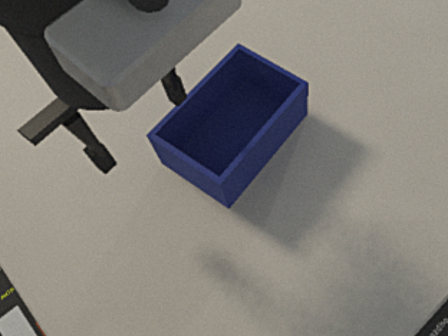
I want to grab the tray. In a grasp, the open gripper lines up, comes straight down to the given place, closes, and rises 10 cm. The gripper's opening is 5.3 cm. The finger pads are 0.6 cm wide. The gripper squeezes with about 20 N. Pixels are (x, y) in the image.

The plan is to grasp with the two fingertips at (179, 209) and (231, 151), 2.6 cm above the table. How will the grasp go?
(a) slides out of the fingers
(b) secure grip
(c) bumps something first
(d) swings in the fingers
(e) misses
b
